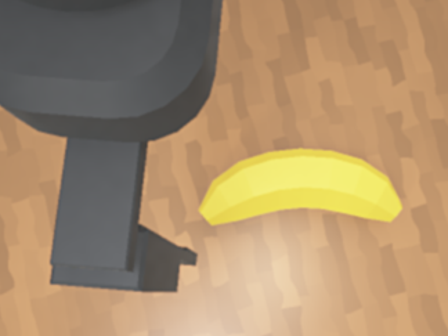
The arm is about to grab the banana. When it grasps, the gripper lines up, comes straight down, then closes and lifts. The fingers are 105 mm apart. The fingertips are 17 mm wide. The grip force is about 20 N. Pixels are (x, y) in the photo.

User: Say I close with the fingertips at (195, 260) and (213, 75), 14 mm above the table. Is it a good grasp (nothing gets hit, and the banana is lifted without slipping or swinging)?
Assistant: No.
